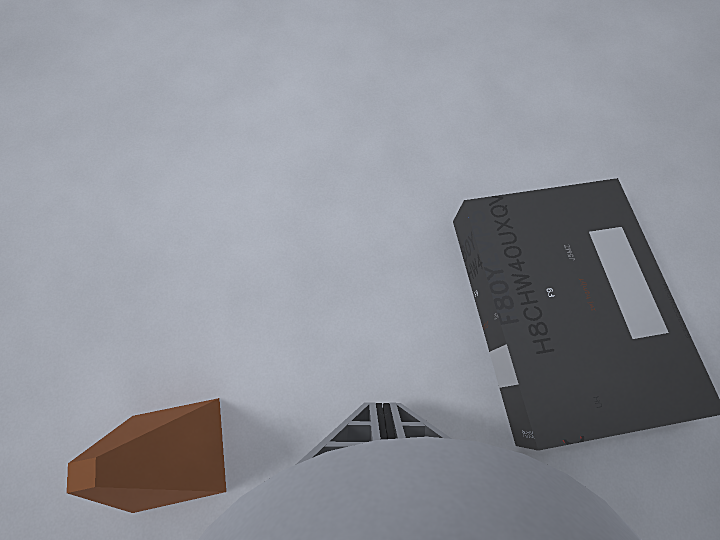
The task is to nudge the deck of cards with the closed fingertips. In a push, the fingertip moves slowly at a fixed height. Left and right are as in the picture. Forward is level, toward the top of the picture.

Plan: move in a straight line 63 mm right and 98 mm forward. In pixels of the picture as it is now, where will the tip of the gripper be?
[524, 174]

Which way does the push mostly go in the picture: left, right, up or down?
up

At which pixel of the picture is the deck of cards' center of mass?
[569, 303]

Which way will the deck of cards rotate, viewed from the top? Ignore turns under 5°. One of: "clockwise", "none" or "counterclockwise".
clockwise

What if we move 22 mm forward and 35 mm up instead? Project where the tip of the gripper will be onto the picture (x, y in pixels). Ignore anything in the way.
[389, 334]

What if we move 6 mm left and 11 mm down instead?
[364, 418]

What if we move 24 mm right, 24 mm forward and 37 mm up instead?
[478, 325]
